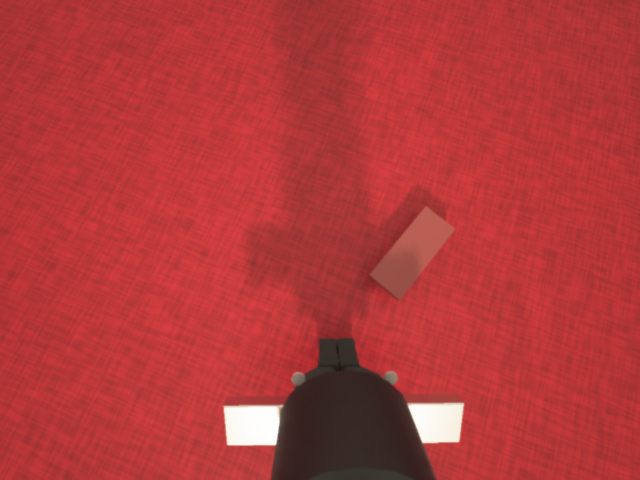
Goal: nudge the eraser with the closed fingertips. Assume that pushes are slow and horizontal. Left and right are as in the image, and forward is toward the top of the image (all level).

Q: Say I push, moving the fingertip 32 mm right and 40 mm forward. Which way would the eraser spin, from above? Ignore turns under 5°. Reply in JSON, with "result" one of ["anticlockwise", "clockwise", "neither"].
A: {"result": "neither"}

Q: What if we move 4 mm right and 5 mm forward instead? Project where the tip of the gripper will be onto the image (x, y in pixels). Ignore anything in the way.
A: (344, 343)
